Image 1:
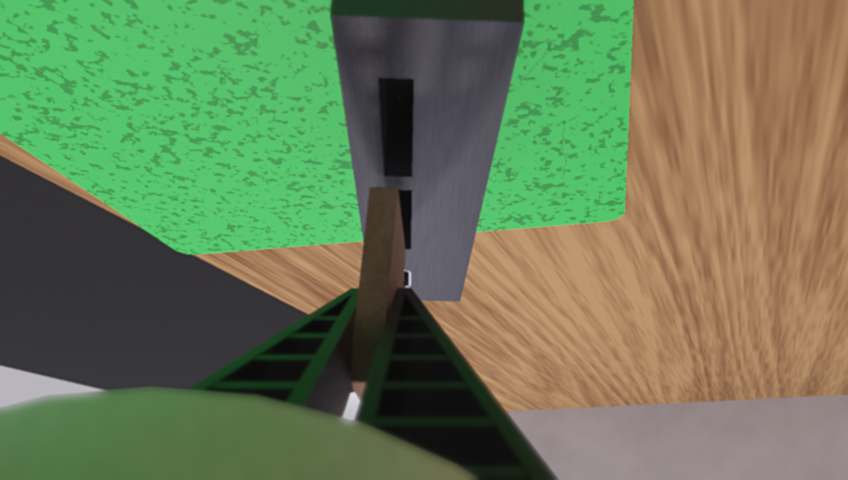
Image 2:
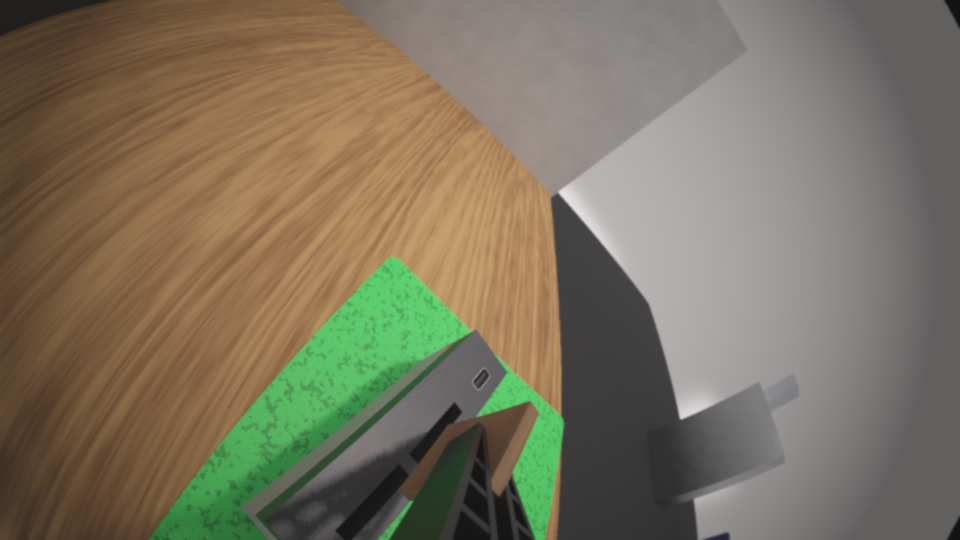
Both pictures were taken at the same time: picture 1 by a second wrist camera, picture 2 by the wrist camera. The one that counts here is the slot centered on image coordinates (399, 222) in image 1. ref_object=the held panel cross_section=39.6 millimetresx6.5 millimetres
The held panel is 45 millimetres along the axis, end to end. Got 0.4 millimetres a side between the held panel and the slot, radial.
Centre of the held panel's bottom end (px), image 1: (389, 223)
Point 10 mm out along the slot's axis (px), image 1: (397, 254)
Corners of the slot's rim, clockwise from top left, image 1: (384, 189), (412, 190), (411, 249), (388, 248)
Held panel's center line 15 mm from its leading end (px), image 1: (384, 279)
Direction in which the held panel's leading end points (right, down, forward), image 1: [0.06, -0.91, 0.41]
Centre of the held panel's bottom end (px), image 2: (429, 460)
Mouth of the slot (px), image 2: (438, 431)
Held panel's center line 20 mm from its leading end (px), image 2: (464, 455)
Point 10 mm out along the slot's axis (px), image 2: (451, 427)
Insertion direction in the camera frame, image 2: [-0.68, 0.50, 0.53]
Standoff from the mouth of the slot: 10 mm
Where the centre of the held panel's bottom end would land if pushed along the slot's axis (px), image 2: (415, 463)
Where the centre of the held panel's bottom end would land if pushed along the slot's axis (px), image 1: (391, 188)
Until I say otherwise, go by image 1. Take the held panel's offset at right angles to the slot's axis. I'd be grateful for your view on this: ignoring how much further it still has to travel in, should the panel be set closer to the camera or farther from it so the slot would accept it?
farther
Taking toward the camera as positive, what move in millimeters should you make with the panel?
-21 mm
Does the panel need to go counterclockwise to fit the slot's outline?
No
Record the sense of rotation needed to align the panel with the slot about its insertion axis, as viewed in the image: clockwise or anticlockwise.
clockwise
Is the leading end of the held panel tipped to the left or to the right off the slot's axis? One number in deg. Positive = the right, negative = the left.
2
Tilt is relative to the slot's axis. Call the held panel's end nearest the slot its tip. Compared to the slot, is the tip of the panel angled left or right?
Right.
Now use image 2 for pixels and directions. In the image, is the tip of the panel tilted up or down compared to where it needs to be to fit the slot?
up
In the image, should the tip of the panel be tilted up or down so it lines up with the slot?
down
